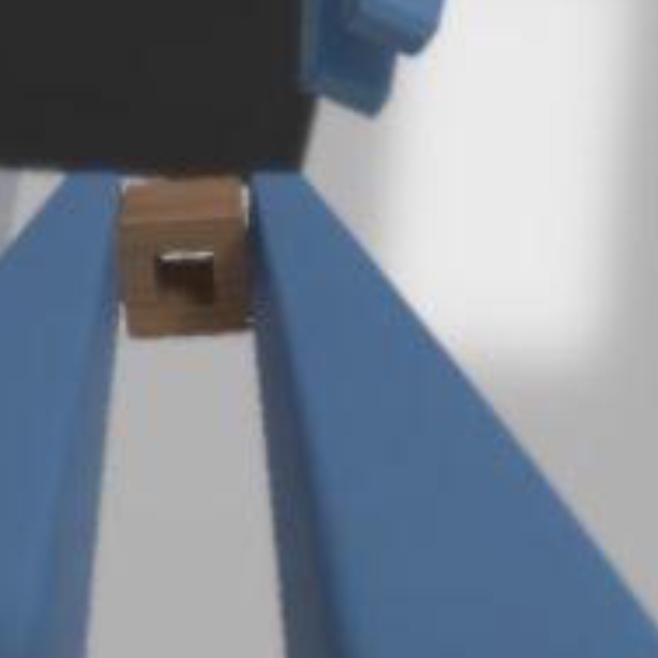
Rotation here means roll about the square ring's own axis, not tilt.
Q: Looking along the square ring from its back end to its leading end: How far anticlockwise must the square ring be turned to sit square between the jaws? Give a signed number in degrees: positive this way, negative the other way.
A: -4

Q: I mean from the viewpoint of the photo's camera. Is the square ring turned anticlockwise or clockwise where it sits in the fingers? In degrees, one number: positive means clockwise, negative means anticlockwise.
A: -4
